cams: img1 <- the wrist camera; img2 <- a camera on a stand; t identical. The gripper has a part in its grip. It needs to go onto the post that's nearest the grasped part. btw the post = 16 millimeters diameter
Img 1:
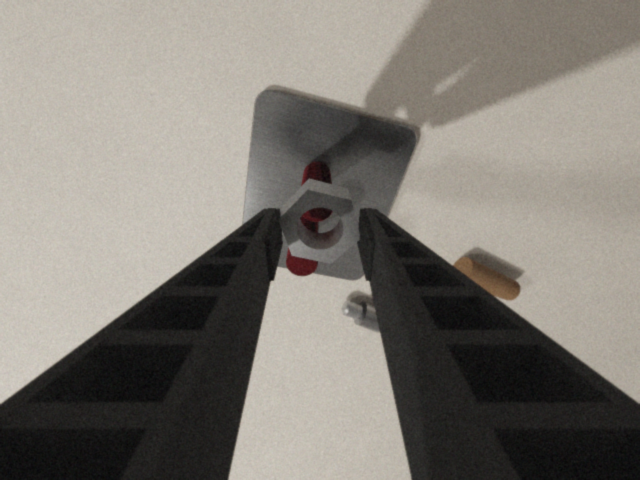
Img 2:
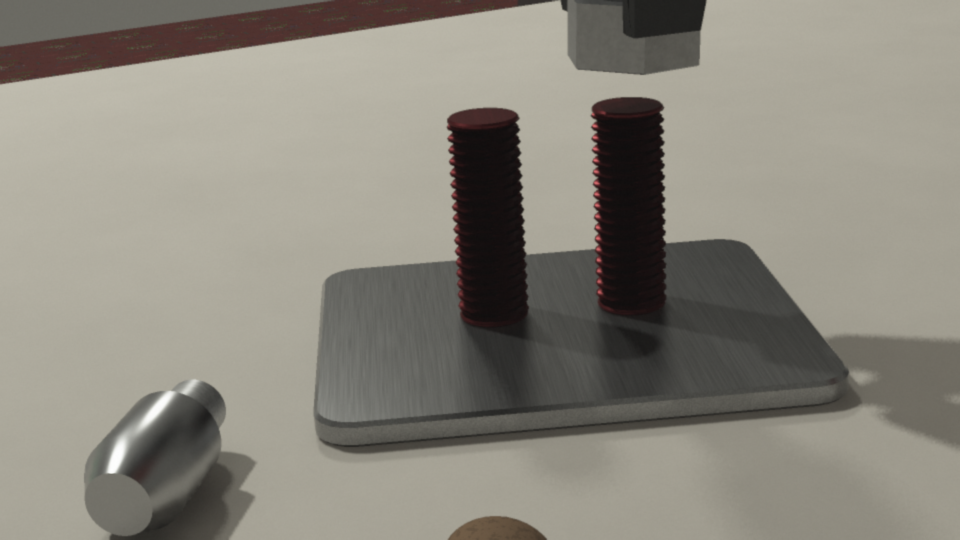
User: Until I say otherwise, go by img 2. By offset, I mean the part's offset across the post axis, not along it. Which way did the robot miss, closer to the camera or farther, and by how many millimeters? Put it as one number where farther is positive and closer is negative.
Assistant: -1.2 mm
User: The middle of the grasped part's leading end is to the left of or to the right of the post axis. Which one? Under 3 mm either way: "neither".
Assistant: neither
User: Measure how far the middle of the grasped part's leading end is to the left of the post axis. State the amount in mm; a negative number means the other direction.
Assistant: -1.2
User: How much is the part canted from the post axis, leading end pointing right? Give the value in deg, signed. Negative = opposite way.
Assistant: -2
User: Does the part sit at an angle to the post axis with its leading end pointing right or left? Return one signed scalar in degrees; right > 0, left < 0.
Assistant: -2
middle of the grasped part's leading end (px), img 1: [319, 214]
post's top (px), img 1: [316, 206]
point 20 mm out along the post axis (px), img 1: [315, 228]
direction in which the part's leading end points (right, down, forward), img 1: [0.00, -0.47, 0.88]
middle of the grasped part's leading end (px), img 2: [632, 61]
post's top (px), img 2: [627, 104]
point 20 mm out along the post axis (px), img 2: [625, 11]
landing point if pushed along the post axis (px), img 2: [632, 105]
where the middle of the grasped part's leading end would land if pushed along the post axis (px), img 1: [319, 204]
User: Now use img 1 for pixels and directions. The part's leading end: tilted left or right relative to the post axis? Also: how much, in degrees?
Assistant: 0°
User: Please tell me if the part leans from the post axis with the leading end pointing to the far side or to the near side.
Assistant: far side
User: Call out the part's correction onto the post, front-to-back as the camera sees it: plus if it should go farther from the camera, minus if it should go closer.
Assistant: +0.7 mm
